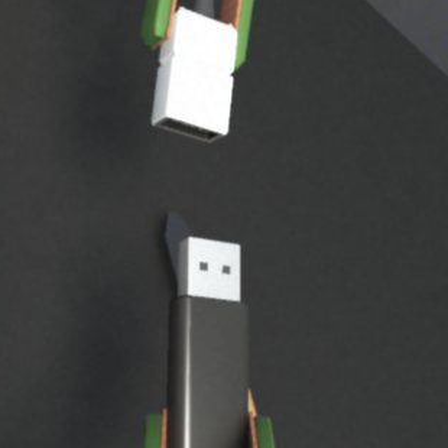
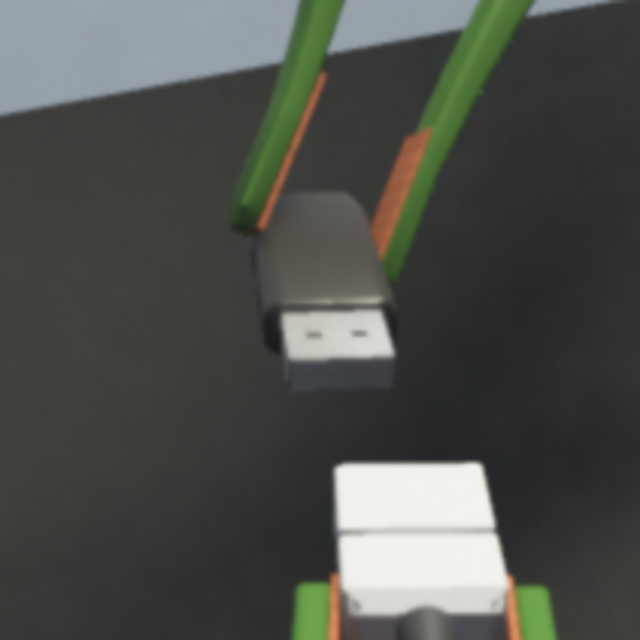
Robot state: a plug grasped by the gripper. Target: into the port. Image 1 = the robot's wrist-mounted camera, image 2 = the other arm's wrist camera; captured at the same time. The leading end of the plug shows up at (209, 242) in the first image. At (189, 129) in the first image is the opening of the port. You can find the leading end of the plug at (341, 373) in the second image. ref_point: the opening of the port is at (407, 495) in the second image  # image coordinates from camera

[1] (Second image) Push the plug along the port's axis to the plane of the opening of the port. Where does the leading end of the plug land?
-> (348, 470)
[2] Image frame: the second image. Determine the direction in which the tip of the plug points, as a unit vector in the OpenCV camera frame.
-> [0.08, 0.38, -0.92]
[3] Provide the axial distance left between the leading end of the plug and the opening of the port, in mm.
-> 23.9 mm
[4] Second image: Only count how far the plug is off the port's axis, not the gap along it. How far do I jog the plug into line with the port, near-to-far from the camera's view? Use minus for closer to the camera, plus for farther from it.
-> +3.5 mm
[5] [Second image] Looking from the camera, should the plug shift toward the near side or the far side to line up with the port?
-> Far side
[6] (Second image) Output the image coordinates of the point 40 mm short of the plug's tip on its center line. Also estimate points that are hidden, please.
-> (310, 238)
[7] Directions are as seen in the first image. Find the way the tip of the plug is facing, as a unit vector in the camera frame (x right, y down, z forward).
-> [0.03, -0.96, 0.26]
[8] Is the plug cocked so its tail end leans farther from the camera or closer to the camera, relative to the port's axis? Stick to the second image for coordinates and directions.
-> closer
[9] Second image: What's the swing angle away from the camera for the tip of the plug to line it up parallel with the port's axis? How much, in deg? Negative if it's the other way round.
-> -3.2
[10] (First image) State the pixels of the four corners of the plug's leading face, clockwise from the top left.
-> (178, 241), (189, 236), (240, 244), (228, 248)
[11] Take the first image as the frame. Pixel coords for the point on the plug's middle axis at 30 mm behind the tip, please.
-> (208, 392)
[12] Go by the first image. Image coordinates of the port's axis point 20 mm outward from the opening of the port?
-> (178, 220)
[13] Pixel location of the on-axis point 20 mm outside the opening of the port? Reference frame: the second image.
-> (396, 411)
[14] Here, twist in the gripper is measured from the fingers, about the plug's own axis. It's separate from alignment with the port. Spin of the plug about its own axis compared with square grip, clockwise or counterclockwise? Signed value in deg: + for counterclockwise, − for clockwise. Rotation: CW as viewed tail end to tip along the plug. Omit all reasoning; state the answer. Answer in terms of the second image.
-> -29.3
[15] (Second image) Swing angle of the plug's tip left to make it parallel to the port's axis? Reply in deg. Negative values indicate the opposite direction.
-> 4.0
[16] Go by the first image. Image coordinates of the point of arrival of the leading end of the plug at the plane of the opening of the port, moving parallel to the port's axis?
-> (220, 133)
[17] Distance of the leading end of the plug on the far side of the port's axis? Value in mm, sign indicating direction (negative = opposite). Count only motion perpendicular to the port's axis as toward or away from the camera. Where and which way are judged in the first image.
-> 0.3
